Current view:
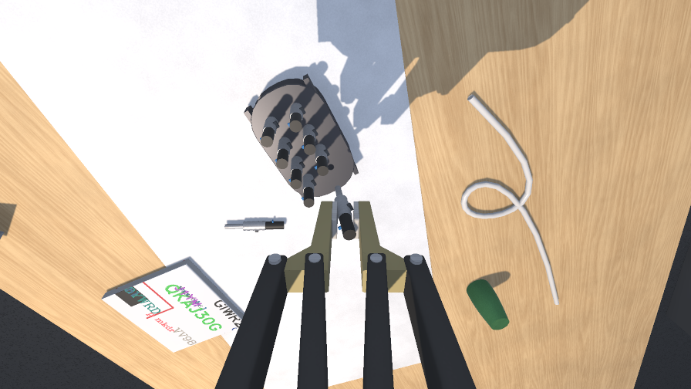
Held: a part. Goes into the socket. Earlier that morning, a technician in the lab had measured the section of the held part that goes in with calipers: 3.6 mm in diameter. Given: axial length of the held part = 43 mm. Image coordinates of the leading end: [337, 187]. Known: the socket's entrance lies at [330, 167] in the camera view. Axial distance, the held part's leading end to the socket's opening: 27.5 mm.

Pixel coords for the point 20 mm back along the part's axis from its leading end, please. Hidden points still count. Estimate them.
[342, 207]
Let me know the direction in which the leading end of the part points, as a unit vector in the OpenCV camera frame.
[-0.15, -0.52, 0.84]
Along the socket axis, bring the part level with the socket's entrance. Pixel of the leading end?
[333, 166]
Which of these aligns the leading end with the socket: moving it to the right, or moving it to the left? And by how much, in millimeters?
1.9 mm left
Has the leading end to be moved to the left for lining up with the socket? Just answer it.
yes
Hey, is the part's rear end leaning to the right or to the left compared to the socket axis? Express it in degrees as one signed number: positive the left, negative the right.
-2
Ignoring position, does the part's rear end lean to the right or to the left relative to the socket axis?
right
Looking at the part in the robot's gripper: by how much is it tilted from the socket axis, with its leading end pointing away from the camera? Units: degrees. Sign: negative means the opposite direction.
0
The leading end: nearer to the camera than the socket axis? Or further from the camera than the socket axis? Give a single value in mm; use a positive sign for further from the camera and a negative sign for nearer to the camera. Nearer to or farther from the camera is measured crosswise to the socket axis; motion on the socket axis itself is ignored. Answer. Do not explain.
-0.1
